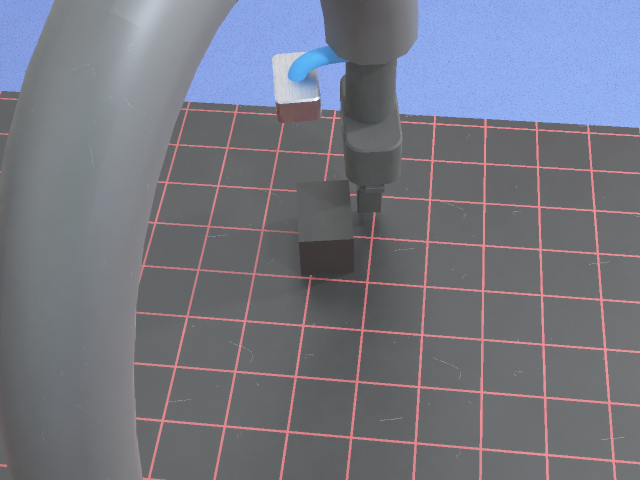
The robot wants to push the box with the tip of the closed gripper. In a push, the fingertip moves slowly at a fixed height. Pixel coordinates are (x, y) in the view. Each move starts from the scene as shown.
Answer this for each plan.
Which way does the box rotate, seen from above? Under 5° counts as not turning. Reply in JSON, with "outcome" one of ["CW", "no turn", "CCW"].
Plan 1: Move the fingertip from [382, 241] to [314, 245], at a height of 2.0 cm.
{"outcome": "CW"}
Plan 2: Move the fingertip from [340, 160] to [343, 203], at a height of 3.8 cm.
{"outcome": "CW"}
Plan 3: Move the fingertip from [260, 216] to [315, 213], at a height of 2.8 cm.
{"outcome": "CW"}
